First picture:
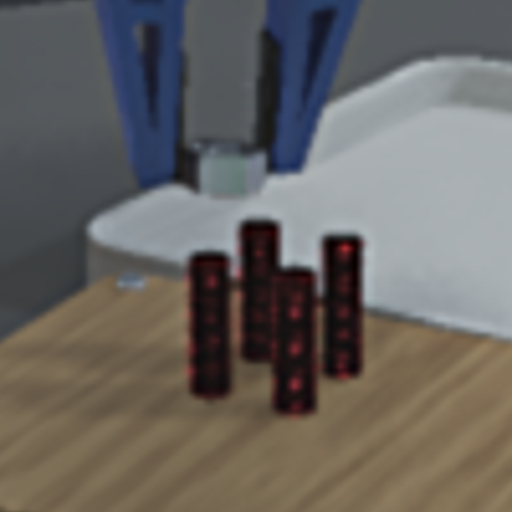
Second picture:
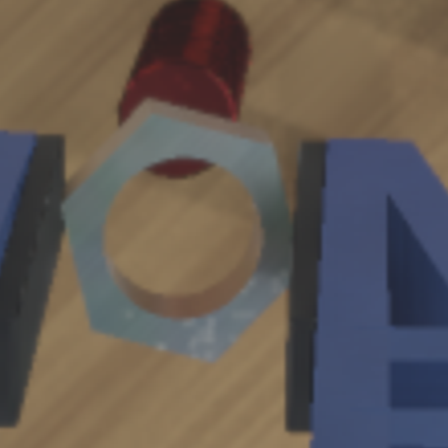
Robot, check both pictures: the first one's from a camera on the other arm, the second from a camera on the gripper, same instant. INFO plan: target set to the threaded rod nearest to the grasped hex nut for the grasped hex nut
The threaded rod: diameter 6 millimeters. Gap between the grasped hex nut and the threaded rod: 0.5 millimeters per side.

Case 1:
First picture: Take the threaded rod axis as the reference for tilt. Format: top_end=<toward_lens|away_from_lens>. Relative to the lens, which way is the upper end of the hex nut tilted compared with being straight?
top_end=away_from_lens
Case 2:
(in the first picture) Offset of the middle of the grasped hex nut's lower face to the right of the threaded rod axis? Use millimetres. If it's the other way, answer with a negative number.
1.3
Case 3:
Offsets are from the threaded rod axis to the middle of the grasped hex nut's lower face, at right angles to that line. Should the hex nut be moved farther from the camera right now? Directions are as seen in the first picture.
Yes
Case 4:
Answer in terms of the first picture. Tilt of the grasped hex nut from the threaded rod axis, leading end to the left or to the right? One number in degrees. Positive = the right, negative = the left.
-5
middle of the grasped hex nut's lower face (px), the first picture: (219, 188)
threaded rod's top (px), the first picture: (209, 257)
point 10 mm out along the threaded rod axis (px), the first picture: (209, 181)
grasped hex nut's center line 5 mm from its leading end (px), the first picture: (222, 148)
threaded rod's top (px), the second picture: (176, 120)
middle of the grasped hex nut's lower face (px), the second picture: (177, 217)
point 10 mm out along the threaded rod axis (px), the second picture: (161, 169)
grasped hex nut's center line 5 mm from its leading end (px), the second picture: (182, 237)
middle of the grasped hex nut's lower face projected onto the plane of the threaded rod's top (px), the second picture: (190, 166)
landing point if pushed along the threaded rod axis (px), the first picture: (220, 262)
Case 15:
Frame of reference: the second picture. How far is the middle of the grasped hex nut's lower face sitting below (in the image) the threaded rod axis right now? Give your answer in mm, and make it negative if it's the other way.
2.2
